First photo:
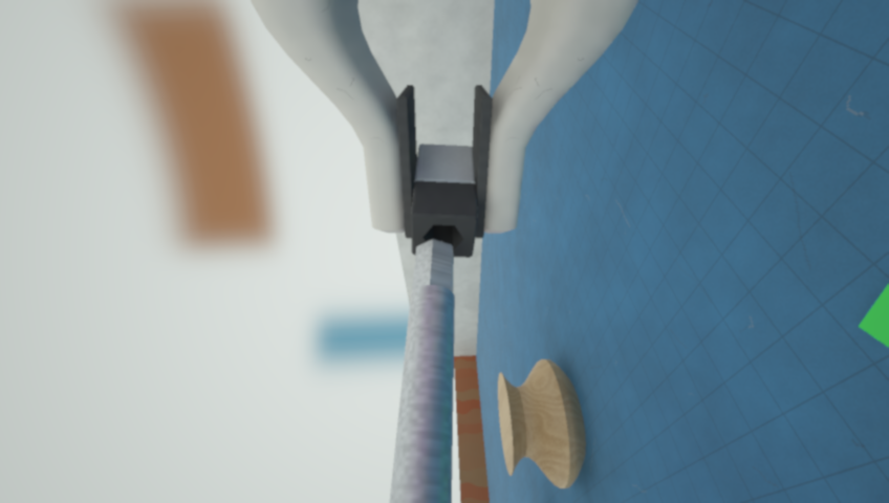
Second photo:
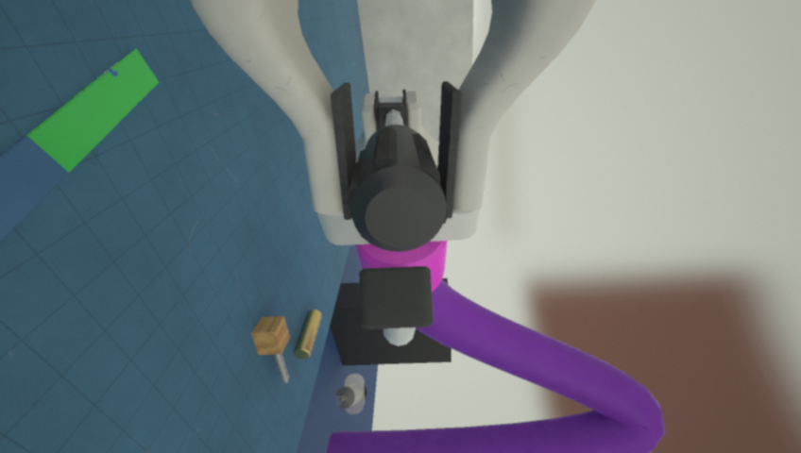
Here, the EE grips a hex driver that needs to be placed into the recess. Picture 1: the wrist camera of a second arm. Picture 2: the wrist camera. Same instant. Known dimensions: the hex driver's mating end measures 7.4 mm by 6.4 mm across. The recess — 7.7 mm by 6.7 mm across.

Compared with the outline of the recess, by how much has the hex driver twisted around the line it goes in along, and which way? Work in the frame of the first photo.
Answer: Clockwise, 21°.

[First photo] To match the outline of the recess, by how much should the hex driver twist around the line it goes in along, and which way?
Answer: Anticlockwise, 21°.

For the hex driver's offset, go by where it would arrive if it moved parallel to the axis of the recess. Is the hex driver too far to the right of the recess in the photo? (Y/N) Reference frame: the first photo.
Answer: N

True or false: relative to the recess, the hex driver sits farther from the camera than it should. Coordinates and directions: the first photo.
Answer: True

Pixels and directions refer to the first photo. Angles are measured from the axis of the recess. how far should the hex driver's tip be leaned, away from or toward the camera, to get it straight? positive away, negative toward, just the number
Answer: +4°

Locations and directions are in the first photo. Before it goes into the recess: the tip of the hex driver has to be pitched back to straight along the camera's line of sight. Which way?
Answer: Away from the lens
